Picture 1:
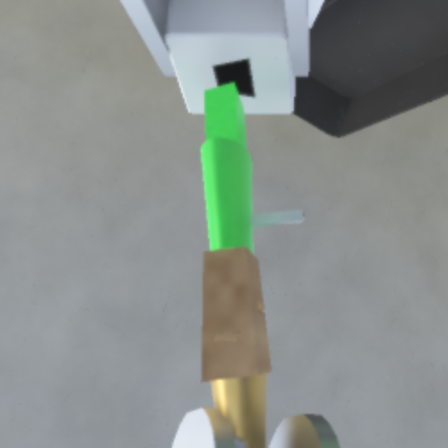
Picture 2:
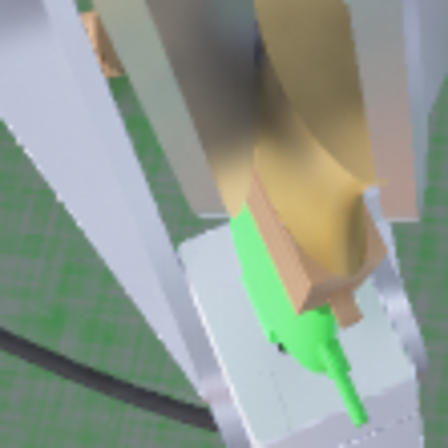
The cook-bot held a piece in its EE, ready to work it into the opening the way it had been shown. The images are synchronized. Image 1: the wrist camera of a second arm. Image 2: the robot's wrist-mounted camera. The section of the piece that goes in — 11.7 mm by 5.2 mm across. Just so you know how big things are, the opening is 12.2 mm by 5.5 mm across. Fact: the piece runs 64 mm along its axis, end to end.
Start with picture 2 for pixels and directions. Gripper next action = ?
Swing the piece's back end 8° to the left and 9° away from the viewer, pivoting on its tip. Shift the piece 1.5 mm to the right. Then push it straight in.
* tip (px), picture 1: (223, 96)
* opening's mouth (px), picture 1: (234, 78)
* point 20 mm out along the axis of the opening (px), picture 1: (224, 193)
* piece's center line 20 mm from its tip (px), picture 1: (230, 219)
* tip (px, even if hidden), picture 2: (276, 302)
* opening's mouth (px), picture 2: (293, 309)
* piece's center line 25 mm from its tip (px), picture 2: (291, 230)
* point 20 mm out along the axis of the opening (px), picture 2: (272, 235)
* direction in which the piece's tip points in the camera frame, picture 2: [-0.17, 0.40, 0.90]
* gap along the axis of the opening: 3.3 mm
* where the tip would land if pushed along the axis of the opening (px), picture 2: (280, 313)
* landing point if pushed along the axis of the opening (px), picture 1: (225, 78)
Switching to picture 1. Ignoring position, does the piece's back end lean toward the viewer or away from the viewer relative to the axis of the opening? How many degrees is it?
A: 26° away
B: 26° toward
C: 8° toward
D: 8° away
D
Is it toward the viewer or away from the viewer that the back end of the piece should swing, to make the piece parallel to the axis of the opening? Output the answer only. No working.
toward
